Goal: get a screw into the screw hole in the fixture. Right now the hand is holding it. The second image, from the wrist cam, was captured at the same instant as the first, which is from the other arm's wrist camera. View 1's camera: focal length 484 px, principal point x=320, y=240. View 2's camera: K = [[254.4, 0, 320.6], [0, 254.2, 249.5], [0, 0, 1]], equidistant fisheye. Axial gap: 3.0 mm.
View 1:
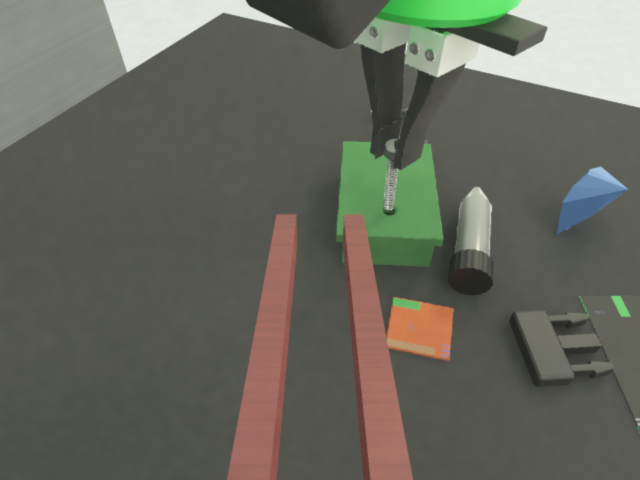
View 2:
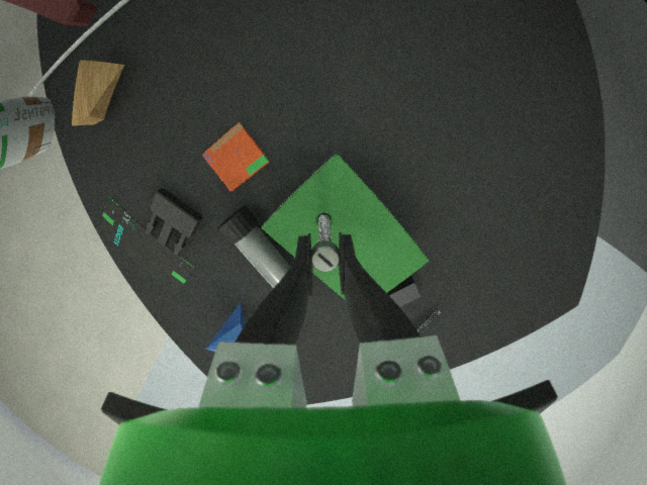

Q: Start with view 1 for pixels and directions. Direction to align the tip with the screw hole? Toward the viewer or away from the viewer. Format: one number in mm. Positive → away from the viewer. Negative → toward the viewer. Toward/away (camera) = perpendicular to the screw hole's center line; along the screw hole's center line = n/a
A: 1.2

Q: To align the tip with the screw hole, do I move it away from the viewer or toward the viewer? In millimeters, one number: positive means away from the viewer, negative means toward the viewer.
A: 1.2
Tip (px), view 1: x=388, y=207
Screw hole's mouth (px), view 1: x=389, y=209
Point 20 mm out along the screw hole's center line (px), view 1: x=392, y=183
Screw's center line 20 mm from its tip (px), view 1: x=391, y=180
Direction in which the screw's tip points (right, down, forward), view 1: [0.02, 0.68, 0.73]
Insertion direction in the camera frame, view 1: [0.02, 0.68, 0.73]
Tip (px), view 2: x=324, y=219
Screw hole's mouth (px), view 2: x=324, y=219
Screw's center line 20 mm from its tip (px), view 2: x=324, y=234
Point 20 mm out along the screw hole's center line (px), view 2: x=324, y=234
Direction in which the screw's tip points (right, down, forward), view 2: [0.00, -0.47, 0.88]
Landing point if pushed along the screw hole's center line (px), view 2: x=324, y=217
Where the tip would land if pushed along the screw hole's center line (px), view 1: x=387, y=211

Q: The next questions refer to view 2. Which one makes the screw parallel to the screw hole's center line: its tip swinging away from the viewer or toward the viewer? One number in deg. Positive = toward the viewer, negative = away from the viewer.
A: 0.0

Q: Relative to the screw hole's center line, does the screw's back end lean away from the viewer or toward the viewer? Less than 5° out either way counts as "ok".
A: ok
